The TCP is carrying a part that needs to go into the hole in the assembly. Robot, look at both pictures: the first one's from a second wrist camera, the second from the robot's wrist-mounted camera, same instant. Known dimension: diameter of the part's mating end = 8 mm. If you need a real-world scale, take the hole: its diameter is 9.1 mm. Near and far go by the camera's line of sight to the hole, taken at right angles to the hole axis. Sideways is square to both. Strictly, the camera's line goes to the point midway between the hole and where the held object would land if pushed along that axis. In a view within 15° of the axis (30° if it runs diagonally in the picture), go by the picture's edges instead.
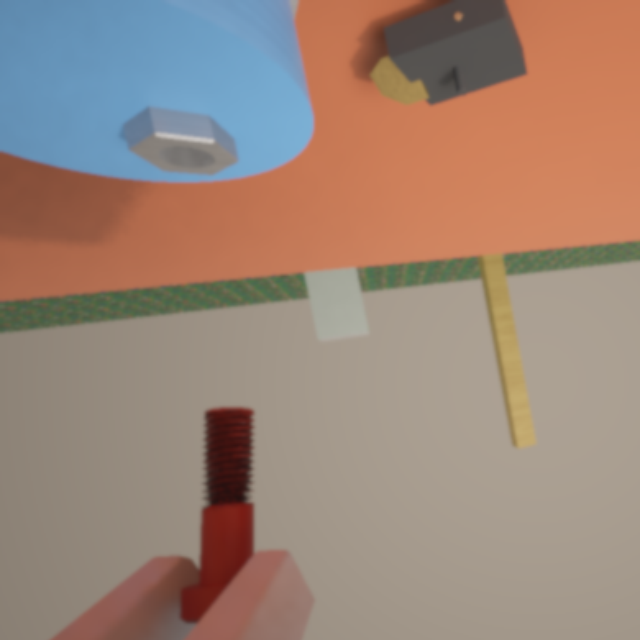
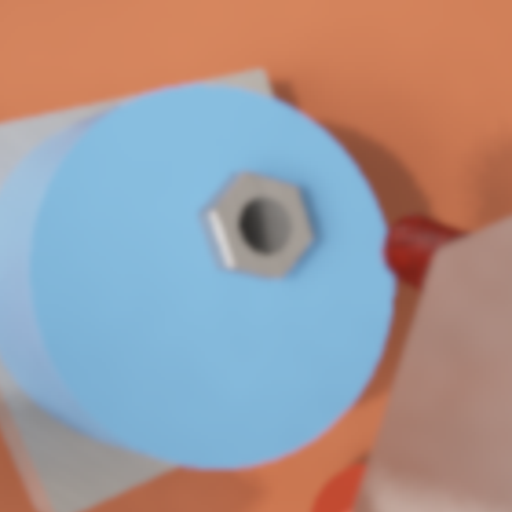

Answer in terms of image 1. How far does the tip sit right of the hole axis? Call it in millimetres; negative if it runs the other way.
-2.0

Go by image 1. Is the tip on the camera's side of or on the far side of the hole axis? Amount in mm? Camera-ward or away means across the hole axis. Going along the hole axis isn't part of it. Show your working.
Image 1: tip at (229, 411), hole at (187, 157)
Image 2: tip at (411, 248), hole at (265, 225)
Let g be the gap along the axis, d the offset away from image 1's camera, and s the offset to the right in image 1
s ≈ -2.0 mm
In image 1 it looks 42.0 mm out along the axis: 0.91 g + 0.42 d = 42.0
In image 2 it looks 15.2 mm out along the axis: 0.47 g + 0.86 d - 0.2 s = 15.2
Solving: g = 51.1 mm, d = -10.7 mm
Answer: Camera's side, 10.7 mm

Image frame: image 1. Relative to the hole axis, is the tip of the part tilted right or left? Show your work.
Tip at (229, 411)
30 mm back along its center line: (227, 584)
If it were straight, that would be at (264, 567)
The difference has a component of 38.0 px left
At about 6.98 px/mm, that's 38.0 / 6.98 = 5.4 mm
Its back end leans asin(5.4 / 30) = 10° that way, so its tip points right
Answer: Right

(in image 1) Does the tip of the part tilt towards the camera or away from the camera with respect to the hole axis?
Away
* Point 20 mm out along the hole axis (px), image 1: (209, 257)
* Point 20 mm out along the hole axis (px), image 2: (333, 218)
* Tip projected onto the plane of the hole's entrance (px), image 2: (209, 261)
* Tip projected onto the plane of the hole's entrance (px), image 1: (168, 128)
